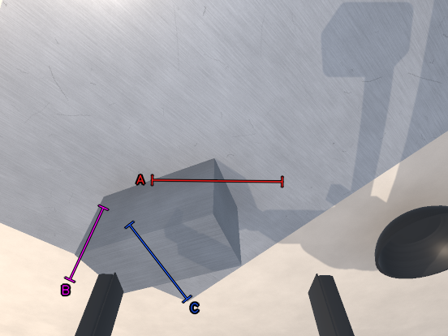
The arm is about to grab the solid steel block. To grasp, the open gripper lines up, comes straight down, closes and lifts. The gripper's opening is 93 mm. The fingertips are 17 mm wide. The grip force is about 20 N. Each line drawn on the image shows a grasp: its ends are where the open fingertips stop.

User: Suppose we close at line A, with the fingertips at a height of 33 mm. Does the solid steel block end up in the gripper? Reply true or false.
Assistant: false
